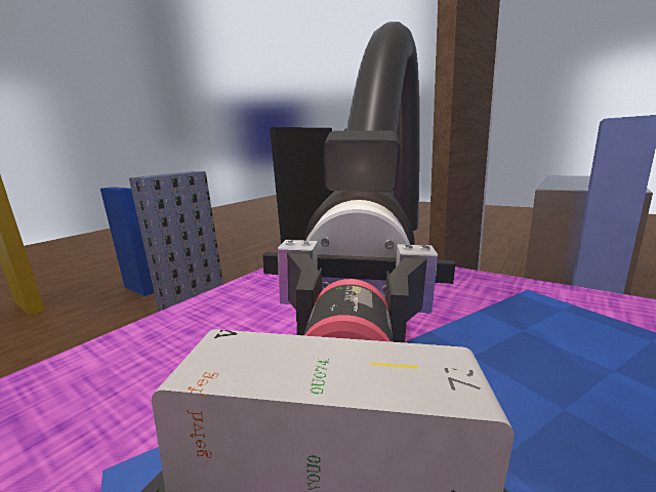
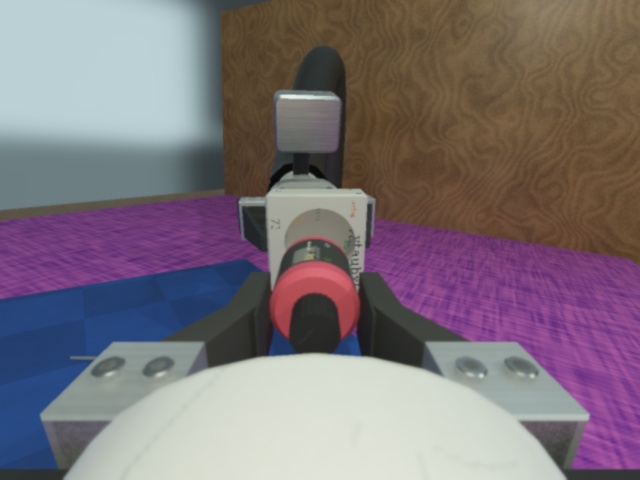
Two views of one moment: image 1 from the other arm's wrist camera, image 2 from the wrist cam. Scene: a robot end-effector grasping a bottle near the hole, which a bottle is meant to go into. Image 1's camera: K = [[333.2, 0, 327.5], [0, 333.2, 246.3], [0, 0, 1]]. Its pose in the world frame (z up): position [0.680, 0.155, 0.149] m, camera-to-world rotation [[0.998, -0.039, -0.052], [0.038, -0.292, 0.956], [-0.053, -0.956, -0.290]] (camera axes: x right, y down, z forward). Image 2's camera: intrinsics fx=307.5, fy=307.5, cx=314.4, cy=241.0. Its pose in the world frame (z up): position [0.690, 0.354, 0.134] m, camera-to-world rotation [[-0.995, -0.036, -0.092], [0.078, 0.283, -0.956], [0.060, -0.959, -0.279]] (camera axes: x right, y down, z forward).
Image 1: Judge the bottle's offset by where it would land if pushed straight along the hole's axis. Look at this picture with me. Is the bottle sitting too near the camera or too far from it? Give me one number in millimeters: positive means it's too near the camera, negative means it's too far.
-1.6 mm
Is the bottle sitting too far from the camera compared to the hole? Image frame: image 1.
Yes
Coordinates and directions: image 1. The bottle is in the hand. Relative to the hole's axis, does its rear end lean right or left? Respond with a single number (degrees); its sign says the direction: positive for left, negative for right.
0.0
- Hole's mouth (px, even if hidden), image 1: (324, 441)
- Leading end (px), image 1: (345, 369)
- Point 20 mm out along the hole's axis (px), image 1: (334, 378)
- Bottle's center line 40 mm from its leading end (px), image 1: (351, 307)
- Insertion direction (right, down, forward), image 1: [-0.12, 0.27, -0.96]
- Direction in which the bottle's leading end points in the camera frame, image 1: [-0.12, 0.27, -0.96]
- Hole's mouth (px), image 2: (319, 243)
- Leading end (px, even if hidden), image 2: (314, 267)
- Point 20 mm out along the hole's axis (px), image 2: (320, 258)
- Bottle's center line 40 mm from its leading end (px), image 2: (314, 320)
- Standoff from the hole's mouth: 26.3 mm
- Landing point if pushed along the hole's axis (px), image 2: (314, 247)
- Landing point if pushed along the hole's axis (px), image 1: (336, 449)
